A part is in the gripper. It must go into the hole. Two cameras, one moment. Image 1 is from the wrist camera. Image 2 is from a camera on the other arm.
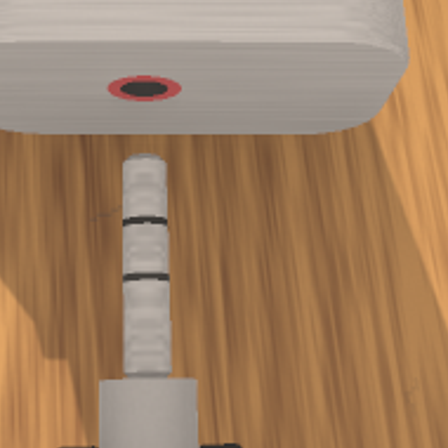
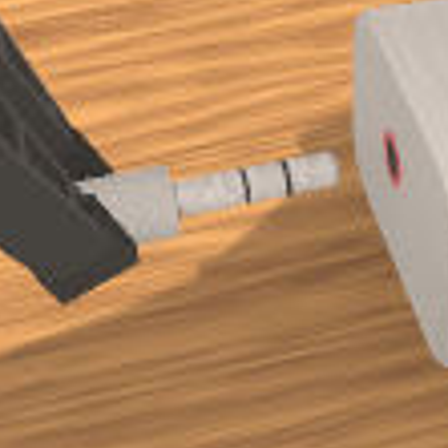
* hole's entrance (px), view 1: (144, 88)
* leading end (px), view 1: (144, 157)
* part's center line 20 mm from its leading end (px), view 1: (146, 301)
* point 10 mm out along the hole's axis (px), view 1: (144, 154)
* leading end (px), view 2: (336, 167)
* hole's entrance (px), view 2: (392, 158)
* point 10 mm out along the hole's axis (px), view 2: (338, 167)
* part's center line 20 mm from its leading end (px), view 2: (227, 189)
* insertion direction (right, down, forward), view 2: [0.96, -0.16, 0.23]
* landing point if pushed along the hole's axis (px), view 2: (392, 158)
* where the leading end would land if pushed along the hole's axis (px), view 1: (144, 88)
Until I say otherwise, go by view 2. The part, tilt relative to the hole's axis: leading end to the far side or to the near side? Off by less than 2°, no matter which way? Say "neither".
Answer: neither
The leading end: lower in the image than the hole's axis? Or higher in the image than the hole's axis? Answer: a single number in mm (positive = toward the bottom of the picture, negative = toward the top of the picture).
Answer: 0.0
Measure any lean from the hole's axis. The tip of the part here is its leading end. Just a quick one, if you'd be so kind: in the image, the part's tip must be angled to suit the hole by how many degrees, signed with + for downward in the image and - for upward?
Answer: +2°
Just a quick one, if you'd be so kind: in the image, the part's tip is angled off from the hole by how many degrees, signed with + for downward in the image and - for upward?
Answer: -2°
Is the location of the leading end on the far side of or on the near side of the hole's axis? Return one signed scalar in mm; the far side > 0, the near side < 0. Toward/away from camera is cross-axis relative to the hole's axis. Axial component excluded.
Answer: 0.0
